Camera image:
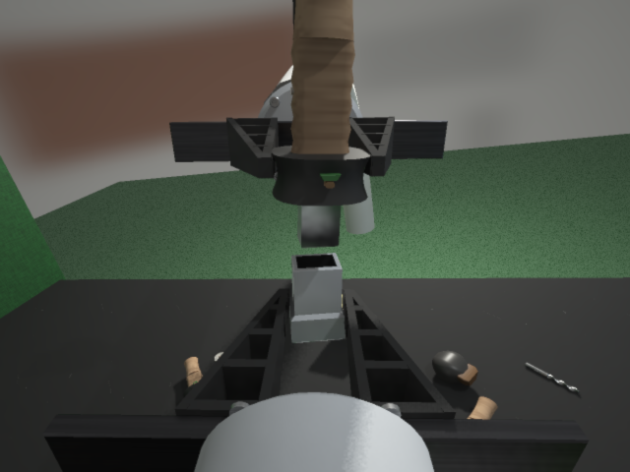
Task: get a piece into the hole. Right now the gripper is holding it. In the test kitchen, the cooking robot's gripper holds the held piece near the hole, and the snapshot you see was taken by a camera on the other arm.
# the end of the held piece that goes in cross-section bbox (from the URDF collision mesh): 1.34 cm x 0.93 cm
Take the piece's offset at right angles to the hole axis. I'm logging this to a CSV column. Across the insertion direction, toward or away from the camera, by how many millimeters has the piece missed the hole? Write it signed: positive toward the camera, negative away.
5.9

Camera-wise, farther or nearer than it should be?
Nearer

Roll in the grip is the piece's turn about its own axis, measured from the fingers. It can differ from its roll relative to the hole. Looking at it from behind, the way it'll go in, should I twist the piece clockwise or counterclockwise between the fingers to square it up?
clockwise

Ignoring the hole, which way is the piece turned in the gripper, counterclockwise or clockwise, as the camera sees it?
It's turned counterclockwise in the gripper.

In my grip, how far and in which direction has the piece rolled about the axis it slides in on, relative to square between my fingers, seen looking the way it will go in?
7.3° counterclockwise

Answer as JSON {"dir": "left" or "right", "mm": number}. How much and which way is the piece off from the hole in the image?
{"dir": "right", "mm": 0.7}

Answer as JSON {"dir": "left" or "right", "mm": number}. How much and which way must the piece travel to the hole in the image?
{"dir": "left", "mm": 0.7}

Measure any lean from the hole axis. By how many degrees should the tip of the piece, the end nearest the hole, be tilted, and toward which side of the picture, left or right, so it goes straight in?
1.6° to the right

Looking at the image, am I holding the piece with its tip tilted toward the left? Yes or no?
Yes
